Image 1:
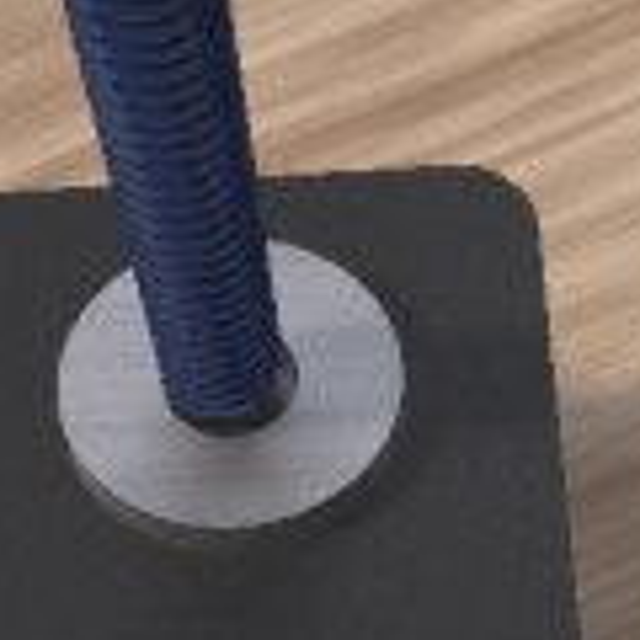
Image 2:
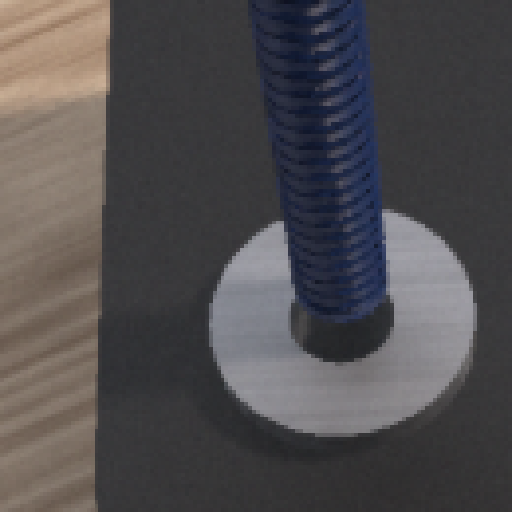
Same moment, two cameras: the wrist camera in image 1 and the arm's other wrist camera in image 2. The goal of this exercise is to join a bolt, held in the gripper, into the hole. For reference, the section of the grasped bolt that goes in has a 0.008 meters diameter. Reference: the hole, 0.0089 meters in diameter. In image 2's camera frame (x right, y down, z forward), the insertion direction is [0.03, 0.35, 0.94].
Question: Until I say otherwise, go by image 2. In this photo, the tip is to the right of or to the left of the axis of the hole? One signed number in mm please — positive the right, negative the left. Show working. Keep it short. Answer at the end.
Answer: Tip at [341, 287], hole at [341, 316]
Gap along the axis ≈ 2.9 mm
Pushed straight in, it lands at [345, 306]
Its miss has a component of 5.0 px to the right
Scale that way ≈ 11.89 px/mm
Offset = 5.0 / 11.89 = 0.4 mm
Answer: +0.4
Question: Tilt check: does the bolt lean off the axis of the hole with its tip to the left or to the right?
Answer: left
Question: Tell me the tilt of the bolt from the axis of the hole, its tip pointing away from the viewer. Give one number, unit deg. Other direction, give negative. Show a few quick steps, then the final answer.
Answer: Tip at [341, 287]
20 mm back along its center line: [318, 102]
If it were straight, that would be at [313, 134]
The difference has a component of 32.1 px away from the viewer
At about 11.57 px/mm, that's 32.1 / 11.57 = 2.8 mm
Its top leans asin(2.8 / 20) = 8° that way, so its tip points toward the viewer
Answer: -8
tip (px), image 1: [221, 363]
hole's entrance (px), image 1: [229, 378]
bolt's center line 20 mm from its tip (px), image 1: [184, 178]
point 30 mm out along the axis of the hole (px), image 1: [181, 19]
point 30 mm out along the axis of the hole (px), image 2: [297, 79]
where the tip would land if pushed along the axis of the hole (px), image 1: [225, 391]
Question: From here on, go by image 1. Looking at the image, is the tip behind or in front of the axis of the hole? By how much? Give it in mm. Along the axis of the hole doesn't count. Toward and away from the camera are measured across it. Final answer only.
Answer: in front, 0.9 mm
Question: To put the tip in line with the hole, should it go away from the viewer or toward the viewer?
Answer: away
